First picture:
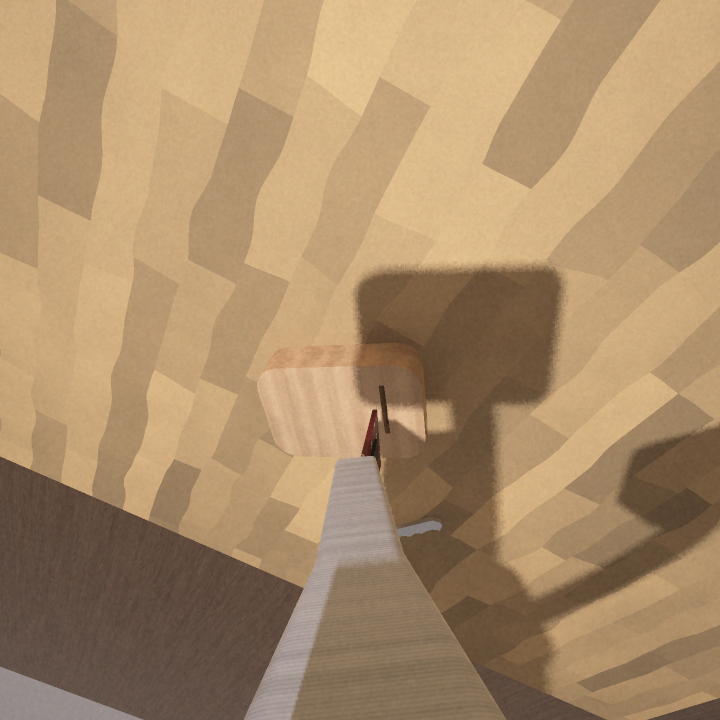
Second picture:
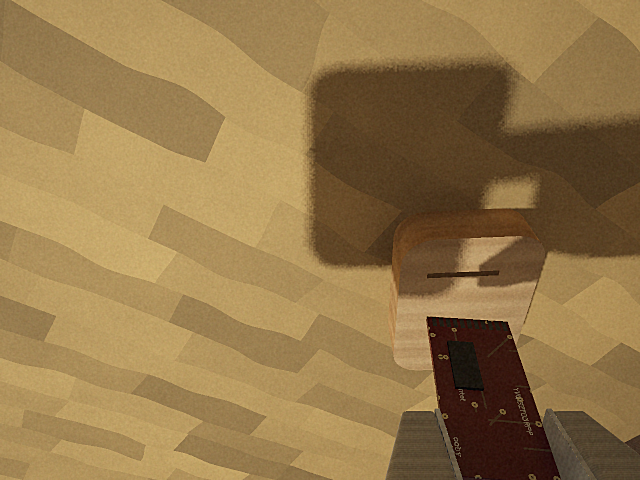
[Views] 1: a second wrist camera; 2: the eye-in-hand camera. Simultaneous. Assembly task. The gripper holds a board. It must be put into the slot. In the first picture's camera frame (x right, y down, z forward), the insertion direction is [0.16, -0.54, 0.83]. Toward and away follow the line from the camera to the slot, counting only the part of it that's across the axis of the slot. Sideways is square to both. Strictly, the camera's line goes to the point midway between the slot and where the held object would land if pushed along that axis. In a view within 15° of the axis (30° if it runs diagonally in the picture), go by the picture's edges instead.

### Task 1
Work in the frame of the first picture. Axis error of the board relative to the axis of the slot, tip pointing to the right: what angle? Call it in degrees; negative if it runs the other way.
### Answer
+1
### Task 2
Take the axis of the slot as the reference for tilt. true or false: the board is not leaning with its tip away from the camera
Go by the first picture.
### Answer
false
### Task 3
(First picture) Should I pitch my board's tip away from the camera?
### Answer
No.
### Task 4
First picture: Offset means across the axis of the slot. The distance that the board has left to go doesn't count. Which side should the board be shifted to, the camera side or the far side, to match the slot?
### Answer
The far side, 5 mm.
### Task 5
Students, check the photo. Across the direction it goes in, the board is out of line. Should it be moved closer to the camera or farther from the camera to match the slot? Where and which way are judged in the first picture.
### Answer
Farther
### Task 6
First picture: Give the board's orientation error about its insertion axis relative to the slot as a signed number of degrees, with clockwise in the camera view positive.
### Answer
3°
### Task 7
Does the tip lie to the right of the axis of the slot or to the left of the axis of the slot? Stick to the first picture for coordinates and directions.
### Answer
left
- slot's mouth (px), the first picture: (384, 410)
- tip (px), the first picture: (377, 437)
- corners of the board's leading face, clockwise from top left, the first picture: (372, 409), (377, 409), (381, 464), (376, 464)
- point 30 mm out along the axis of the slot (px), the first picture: (374, 467)
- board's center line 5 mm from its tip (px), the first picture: (375, 446)
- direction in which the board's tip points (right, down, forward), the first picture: [0.16, -0.45, 0.88]
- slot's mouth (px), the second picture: (463, 274)
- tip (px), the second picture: (466, 320)
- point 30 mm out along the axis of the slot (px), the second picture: (492, 344)
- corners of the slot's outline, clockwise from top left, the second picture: (427, 273), (499, 270), (498, 275), (426, 278)
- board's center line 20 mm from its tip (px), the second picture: (479, 376)
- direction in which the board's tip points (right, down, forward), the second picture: [0.09, -0.59, 0.80]
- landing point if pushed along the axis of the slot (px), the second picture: (449, 274)
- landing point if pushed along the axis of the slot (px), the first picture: (383, 401)
